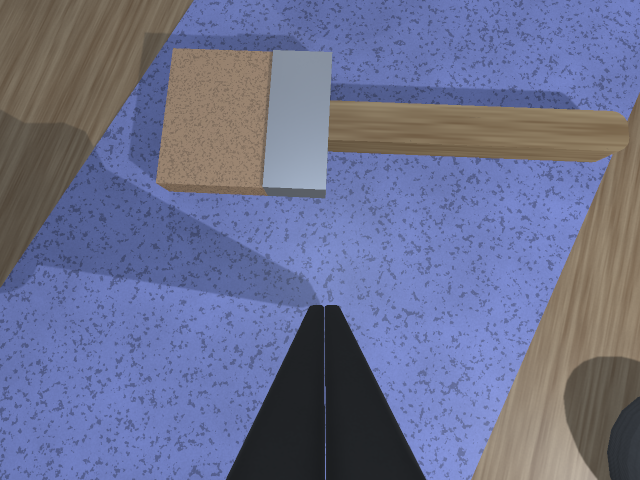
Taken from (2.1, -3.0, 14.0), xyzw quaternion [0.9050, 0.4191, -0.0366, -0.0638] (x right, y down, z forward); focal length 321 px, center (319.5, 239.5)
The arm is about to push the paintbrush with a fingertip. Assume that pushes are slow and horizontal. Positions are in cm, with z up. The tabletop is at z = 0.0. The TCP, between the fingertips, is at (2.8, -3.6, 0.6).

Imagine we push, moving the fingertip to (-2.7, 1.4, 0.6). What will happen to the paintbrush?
It slides along with almost no turn.
